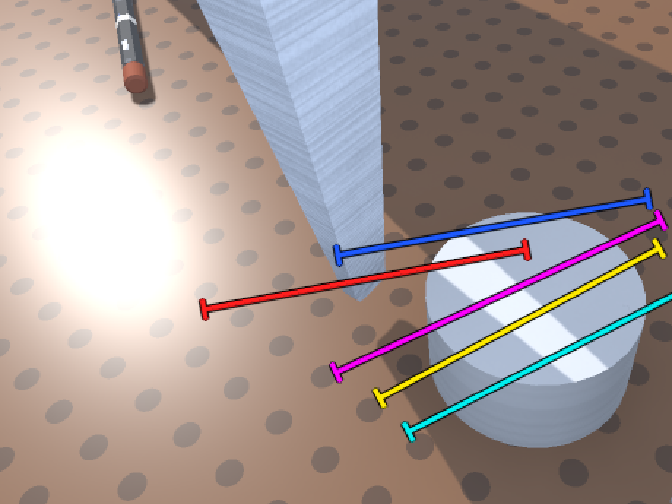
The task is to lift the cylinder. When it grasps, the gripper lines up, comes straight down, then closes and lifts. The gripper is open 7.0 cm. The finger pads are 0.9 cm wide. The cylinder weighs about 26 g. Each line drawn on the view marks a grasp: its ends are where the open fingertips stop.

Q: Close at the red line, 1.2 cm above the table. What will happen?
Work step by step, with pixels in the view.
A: Open fingertips: [204, 309] and [526, 249]
Way in: a finger hits the cylinder at [540, 215].
Answer: A finger hits the cylinder on the way in.
